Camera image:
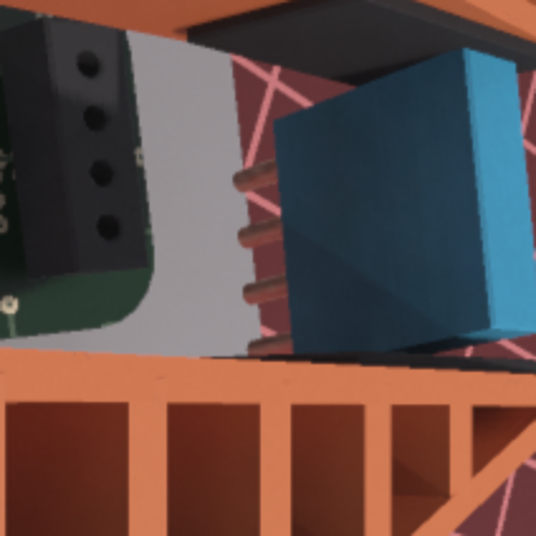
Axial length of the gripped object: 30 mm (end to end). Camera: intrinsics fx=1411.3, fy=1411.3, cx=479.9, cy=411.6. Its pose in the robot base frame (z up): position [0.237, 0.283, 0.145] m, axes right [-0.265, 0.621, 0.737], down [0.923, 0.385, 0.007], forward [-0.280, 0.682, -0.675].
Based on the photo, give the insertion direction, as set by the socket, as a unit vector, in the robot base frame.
[0.00, 0.00, -1.00]
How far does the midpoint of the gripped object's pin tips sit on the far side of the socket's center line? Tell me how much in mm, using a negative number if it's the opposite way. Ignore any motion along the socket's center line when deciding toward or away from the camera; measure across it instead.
1.7
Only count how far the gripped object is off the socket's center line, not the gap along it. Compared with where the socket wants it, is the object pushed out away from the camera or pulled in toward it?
Pushed out
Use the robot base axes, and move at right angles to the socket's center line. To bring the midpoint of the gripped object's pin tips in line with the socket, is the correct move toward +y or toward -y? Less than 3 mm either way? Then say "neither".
-y
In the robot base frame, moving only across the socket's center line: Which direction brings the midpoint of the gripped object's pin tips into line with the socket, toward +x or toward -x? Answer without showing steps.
-x
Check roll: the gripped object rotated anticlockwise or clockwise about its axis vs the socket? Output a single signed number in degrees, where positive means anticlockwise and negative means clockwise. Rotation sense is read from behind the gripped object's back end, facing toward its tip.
-8.1
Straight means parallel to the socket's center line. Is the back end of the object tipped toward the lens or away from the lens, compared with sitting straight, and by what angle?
Away from the lens, 3.9°
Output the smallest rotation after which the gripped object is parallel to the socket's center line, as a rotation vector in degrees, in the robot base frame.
[-1, 8, 0]
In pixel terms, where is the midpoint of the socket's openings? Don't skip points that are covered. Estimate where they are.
x=100, y=145
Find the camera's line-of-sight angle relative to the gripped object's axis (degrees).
42.3°
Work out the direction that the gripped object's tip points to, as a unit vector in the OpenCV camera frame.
[-0.76, 0.13, 0.64]
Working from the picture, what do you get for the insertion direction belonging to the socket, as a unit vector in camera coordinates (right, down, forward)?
[-0.74, -0.01, 0.68]
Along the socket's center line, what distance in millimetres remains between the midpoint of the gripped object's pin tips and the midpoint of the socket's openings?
16.6 mm
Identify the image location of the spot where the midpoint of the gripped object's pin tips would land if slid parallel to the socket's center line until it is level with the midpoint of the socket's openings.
x=141, y=276
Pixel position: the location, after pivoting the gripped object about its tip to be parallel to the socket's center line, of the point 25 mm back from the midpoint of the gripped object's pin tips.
x=451, y=245
